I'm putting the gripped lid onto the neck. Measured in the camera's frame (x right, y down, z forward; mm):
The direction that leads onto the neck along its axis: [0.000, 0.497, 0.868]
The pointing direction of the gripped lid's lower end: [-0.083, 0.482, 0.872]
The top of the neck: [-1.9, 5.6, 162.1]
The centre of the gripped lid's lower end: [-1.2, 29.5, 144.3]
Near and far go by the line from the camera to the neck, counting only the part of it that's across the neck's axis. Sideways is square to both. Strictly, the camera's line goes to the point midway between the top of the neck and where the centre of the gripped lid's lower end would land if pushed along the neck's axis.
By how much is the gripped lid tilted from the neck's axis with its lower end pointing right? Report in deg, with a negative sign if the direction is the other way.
-4.7
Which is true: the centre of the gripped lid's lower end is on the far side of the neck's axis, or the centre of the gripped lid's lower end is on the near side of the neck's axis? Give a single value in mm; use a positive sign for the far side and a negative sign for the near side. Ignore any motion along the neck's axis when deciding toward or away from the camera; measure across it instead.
-30
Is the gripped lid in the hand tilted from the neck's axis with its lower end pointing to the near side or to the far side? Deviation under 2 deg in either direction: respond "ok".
ok
